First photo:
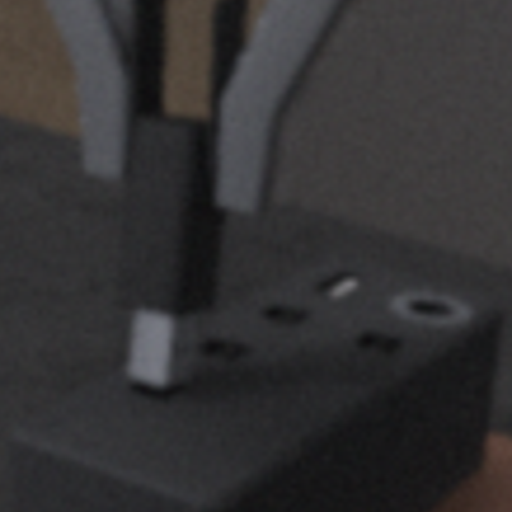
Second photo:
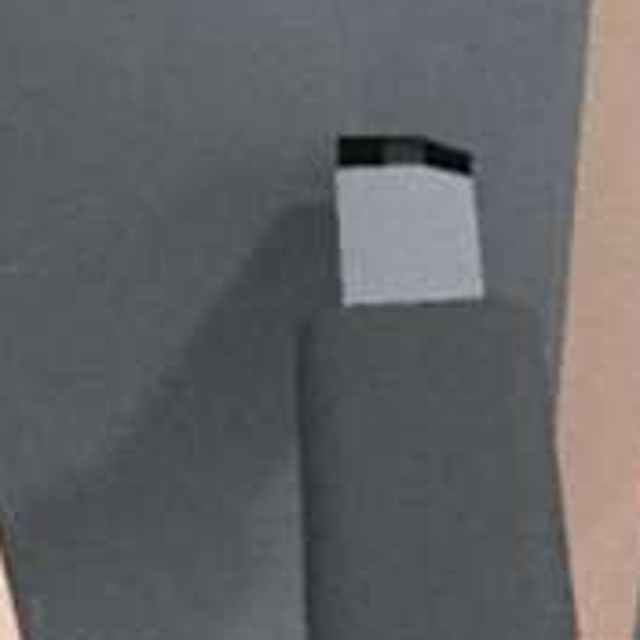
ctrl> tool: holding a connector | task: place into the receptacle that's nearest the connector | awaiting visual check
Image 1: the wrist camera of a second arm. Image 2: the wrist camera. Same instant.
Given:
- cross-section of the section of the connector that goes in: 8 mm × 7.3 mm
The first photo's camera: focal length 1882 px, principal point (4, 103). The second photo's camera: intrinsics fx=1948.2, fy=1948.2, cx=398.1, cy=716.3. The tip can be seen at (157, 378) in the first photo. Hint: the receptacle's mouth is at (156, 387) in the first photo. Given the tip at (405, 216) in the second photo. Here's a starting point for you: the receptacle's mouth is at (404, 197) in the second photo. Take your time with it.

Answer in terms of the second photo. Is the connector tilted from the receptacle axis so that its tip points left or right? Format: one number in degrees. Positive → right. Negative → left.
-3

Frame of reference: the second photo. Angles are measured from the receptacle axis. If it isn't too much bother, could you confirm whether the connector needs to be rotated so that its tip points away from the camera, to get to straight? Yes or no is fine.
Yes

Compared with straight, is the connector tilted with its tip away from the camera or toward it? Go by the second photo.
It's tilted with its tip toward the camera.
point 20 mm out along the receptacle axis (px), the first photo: (165, 270)
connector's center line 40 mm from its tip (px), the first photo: (184, 131)
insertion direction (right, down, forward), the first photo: [-0.05, 0.96, 0.26]
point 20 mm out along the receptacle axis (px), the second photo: (406, 445)
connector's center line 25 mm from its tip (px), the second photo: (434, 590)
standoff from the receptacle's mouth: 1.6 mm
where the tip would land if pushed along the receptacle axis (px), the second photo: (405, 198)
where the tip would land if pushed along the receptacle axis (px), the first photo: (156, 387)

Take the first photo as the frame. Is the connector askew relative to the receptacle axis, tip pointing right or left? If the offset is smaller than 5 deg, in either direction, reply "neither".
neither

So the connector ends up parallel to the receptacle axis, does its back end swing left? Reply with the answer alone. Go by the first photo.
yes
